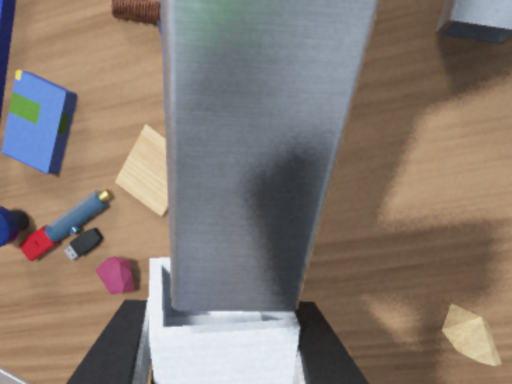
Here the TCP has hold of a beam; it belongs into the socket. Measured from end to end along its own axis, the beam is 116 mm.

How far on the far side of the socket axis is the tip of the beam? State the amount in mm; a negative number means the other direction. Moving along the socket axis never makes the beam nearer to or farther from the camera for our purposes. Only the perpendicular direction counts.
-6
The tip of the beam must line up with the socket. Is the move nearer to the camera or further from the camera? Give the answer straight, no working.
further
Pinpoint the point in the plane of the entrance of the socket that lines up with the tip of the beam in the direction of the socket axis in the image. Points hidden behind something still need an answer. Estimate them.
[232, 301]
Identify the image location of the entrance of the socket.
[217, 289]
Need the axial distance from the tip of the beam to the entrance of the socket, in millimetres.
11
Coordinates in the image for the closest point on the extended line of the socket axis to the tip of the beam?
[217, 255]
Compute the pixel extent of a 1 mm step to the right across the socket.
3.6
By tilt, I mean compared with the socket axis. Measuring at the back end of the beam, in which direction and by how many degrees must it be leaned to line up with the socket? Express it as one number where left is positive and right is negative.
+3°
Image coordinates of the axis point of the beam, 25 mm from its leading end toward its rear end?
[241, 180]
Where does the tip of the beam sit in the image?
[232, 266]
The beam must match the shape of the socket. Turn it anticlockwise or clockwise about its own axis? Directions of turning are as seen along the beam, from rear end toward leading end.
anticlockwise
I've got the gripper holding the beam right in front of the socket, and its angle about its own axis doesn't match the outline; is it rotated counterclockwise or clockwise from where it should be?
It's rotated 4° clockwise from where it should be.
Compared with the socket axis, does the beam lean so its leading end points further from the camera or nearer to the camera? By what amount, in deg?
12° further
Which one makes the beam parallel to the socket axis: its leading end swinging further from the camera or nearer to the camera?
nearer
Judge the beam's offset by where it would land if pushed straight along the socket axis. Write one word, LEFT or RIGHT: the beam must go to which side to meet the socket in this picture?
LEFT
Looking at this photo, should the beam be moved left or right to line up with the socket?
It should be moved left.
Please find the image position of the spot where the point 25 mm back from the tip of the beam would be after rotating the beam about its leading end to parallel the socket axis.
[235, 168]
